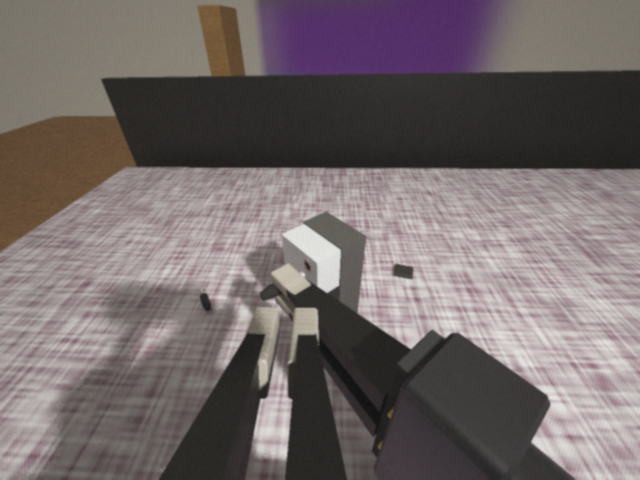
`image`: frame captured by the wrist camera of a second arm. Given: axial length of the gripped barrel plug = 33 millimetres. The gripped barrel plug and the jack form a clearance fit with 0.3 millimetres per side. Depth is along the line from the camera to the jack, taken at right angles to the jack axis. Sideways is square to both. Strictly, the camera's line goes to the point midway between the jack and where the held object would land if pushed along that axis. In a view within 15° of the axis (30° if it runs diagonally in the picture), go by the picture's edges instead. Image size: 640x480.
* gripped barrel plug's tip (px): (304, 274)
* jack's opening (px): (307, 266)
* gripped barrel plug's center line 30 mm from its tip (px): (265, 294)
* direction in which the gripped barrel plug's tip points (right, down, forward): [0.82, -0.39, 0.41]
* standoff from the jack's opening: 3.5 mm
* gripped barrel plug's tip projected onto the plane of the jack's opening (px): (307, 271)
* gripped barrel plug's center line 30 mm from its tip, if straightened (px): (267, 294)

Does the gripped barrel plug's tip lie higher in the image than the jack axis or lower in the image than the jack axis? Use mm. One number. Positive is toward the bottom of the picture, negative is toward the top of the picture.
3.6

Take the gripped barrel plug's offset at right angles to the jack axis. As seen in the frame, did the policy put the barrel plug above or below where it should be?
Below

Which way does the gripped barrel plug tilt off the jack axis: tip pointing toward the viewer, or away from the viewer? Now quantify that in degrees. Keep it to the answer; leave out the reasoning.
toward, 5°

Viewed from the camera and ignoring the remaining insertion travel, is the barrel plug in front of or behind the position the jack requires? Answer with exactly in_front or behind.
behind
